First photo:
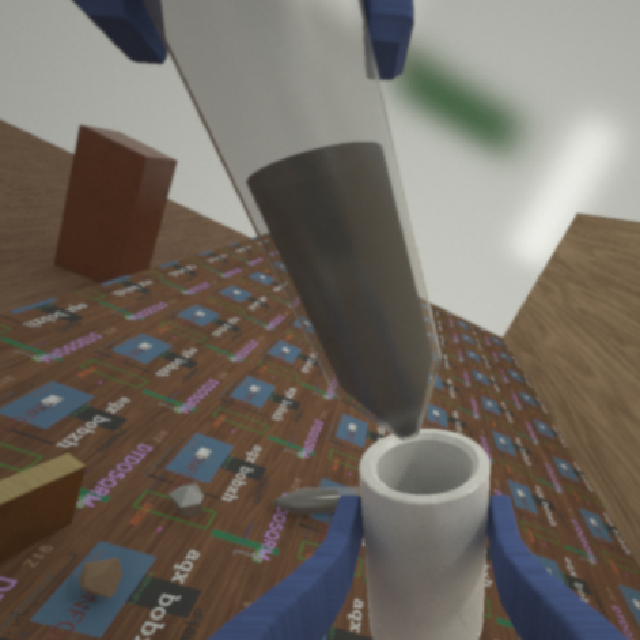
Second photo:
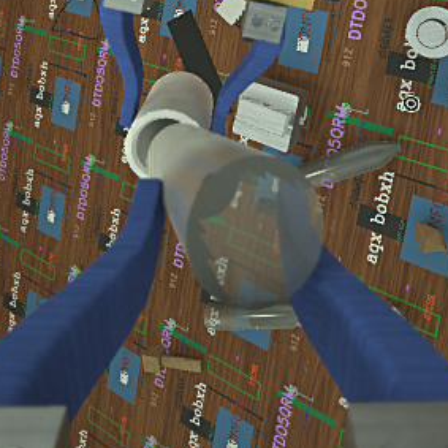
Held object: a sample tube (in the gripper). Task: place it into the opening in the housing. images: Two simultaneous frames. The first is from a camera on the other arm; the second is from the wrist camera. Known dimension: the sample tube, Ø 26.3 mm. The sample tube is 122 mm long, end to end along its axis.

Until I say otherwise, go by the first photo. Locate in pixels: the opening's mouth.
[424, 459]
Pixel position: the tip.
[408, 430]
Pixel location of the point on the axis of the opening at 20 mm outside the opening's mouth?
[424, 397]
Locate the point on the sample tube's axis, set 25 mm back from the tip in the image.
[383, 360]
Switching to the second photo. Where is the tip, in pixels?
[173, 150]
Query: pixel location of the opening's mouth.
[165, 148]
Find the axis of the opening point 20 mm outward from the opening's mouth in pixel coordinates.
[158, 170]
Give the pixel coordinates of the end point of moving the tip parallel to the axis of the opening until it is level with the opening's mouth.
[177, 137]
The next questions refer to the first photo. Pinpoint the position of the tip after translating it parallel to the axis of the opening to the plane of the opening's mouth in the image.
[409, 473]
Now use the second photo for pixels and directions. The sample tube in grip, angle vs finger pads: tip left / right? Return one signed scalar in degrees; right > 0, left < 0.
-14.4
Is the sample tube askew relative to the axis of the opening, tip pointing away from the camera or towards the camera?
away
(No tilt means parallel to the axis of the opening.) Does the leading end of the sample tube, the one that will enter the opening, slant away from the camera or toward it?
away
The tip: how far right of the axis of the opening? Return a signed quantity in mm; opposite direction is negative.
+3.6
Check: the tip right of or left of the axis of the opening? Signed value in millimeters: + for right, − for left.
+3.6
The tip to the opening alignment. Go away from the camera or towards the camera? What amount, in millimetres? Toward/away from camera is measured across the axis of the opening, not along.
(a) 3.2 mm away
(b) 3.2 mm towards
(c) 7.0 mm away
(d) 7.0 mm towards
c
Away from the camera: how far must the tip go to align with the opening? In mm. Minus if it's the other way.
+7.0
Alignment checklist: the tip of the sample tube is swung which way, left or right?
left
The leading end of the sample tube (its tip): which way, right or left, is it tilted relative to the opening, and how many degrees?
Left, 8.3°
